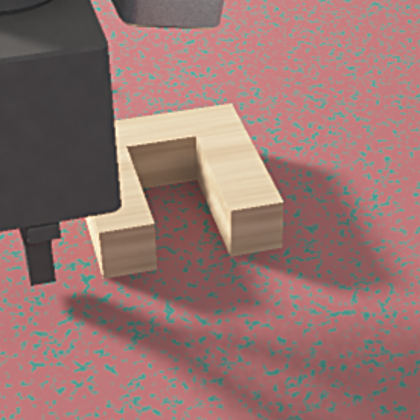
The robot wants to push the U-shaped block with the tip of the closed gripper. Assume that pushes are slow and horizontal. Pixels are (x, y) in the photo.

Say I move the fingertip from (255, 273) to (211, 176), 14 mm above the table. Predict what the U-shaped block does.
It slides, and turns counterclockwise by about 20° (seen from above).
